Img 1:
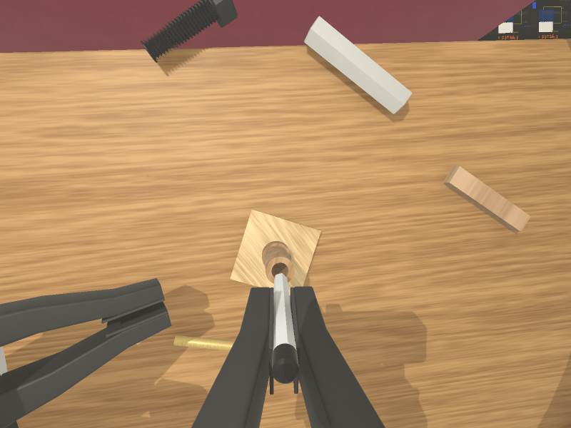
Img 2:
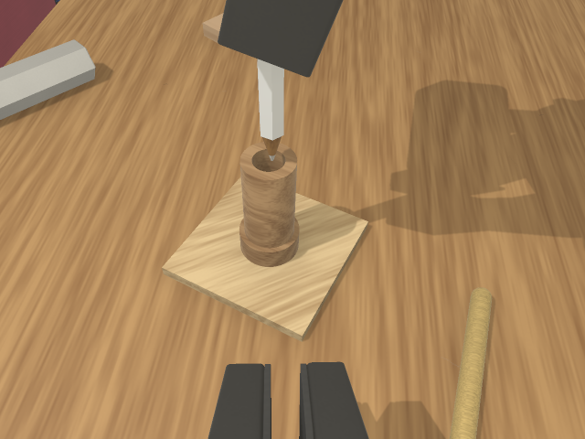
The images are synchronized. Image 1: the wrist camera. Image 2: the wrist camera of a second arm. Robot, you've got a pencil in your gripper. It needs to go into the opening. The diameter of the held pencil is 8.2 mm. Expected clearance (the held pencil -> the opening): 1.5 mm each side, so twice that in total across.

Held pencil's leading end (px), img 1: (280, 272)
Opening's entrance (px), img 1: (280, 270)
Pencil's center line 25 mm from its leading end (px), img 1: (280, 286)
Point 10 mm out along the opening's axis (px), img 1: (281, 275)
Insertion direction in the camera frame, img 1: [-0.10, -0.09, 0.99]
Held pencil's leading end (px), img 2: (272, 160)
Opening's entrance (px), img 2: (268, 160)
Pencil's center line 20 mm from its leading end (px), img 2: (271, 113)
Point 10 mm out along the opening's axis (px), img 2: (268, 136)
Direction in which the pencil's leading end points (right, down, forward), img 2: [-0.02, 0.61, 0.79]
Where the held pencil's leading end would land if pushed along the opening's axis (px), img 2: (272, 160)
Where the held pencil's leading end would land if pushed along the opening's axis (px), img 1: (280, 272)
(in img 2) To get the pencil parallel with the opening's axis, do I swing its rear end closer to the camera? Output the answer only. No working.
No
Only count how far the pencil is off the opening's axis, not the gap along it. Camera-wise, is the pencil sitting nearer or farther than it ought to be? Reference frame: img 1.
farther
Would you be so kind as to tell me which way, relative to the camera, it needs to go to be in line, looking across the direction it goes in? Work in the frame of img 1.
Toward the camera
